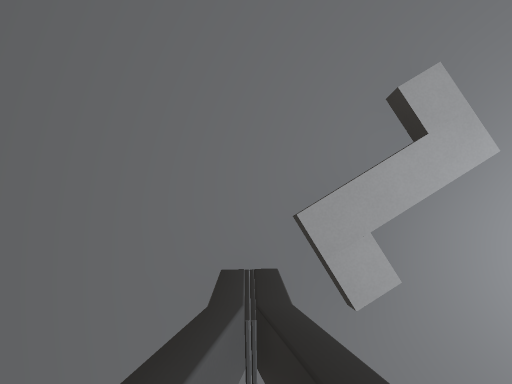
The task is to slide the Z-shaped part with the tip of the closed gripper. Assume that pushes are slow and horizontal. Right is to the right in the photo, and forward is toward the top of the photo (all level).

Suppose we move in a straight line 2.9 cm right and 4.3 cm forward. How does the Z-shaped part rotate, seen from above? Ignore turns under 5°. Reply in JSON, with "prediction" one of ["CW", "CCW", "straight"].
{"prediction": "CW"}

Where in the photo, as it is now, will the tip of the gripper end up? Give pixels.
(333, 170)
